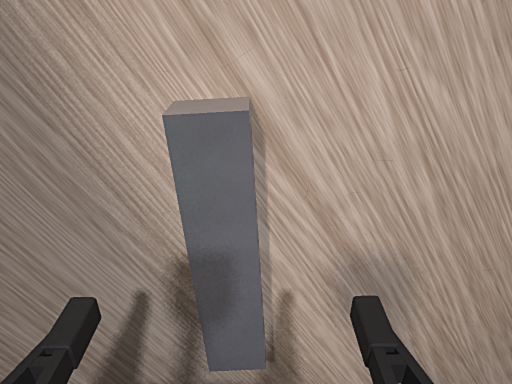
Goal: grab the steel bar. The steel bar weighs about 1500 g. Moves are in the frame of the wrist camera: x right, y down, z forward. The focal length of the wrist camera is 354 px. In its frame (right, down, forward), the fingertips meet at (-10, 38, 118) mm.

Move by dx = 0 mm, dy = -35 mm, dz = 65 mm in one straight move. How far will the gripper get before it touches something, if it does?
All the way
